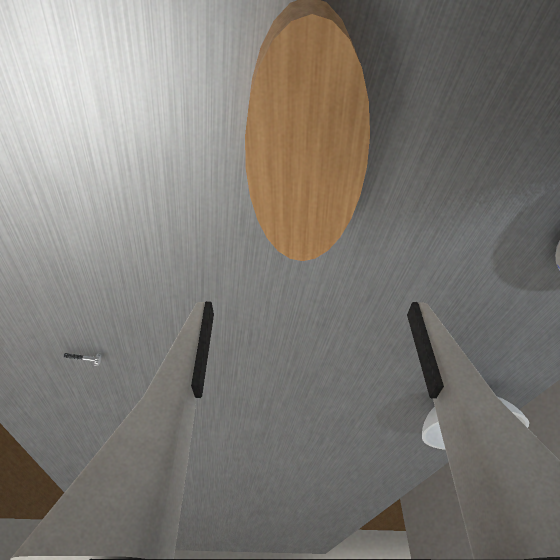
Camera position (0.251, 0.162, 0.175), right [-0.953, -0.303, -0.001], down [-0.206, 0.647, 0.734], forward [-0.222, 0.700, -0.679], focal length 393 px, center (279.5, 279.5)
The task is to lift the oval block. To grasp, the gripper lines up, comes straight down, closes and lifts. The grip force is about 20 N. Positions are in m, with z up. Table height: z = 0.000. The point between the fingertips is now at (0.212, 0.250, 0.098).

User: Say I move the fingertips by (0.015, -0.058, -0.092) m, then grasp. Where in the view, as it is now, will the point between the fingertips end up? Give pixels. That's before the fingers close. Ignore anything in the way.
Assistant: (317, 1)

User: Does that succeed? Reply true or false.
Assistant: false
